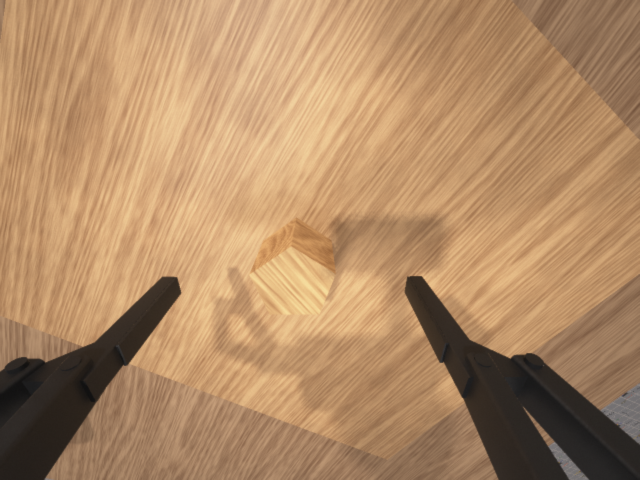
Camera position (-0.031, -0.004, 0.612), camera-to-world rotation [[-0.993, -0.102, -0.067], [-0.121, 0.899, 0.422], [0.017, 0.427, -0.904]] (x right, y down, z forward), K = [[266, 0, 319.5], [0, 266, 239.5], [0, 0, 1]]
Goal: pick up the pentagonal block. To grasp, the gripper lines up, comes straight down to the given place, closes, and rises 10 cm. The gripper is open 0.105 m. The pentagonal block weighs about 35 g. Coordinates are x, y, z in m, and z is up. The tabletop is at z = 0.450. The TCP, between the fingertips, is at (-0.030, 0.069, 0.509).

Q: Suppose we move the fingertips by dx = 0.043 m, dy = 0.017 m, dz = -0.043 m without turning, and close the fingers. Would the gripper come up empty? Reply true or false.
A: true

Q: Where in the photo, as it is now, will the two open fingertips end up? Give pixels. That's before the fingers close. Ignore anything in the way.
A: (143, 261) and (311, 261)

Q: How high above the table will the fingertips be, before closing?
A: 0.016 m
